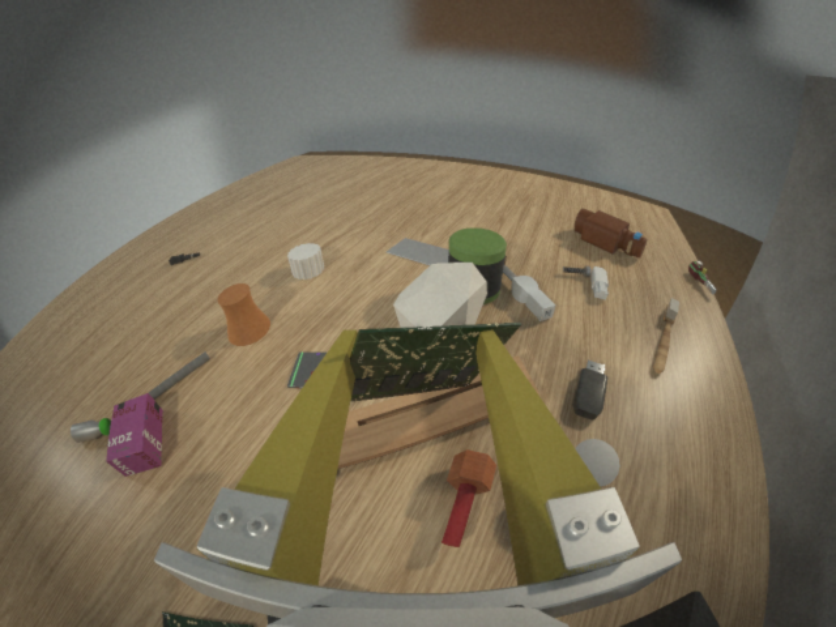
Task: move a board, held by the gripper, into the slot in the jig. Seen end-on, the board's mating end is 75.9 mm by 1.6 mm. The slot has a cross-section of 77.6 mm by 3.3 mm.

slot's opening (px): (424, 403)
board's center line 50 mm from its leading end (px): (445, 337)
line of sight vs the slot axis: 21 degrees
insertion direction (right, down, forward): [-0.07, 0.58, 0.81]
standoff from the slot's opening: 12.8 mm
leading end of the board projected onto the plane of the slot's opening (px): (407, 402)
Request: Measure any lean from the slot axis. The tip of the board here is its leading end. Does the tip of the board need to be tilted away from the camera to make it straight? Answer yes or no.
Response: yes
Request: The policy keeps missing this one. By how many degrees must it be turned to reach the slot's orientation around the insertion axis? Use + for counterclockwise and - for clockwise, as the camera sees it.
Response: 3°
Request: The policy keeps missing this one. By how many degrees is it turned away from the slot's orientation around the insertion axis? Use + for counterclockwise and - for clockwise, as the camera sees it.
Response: -3°
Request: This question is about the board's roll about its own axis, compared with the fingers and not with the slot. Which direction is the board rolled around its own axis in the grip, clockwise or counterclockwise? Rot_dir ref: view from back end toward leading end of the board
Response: counterclockwise
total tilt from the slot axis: 17 degrees
